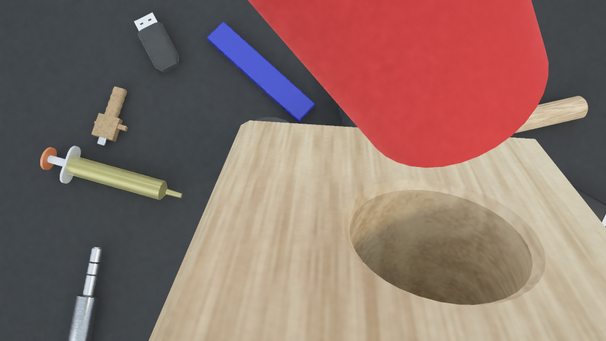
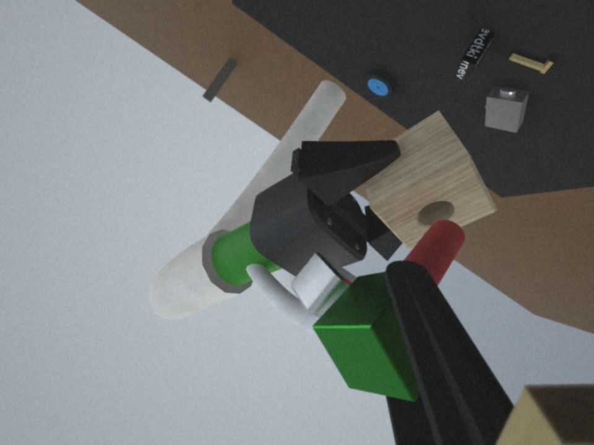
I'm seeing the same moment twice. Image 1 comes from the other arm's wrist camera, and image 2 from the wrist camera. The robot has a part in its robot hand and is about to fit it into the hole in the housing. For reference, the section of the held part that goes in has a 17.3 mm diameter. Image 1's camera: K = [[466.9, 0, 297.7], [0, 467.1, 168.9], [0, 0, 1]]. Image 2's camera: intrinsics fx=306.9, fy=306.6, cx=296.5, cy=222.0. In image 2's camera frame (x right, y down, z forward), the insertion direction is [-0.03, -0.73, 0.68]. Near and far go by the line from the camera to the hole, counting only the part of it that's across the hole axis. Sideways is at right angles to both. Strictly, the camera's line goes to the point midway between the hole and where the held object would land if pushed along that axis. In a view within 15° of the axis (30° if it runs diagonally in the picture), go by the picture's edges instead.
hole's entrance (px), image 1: [439, 231]
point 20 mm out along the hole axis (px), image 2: [449, 242]
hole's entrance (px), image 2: [436, 214]
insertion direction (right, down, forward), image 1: [-0.04, 0.86, 0.51]
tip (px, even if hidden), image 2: [447, 233]
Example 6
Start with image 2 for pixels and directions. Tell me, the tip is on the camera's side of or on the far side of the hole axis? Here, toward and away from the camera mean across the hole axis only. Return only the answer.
camera's side
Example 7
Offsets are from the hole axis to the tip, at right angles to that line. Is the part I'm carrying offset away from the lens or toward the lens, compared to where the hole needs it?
It's offset toward the lens.
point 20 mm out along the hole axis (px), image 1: [481, 52]
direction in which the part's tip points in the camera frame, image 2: [0.63, -0.44, 0.64]
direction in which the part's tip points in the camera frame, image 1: [0.55, 0.47, 0.69]
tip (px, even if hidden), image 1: [451, 96]
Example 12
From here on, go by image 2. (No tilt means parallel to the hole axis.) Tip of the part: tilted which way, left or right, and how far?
27° to the right
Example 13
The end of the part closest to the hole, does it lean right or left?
It leans right.
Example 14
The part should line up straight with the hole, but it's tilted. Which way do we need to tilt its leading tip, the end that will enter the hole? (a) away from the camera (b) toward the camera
b
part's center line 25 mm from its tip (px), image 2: [430, 258]
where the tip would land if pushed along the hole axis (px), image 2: [437, 212]
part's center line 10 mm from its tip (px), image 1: [411, 25]
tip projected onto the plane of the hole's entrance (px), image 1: [423, 223]
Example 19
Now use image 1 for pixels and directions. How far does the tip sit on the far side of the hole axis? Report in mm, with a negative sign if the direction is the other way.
1
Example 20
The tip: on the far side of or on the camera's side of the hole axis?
far side
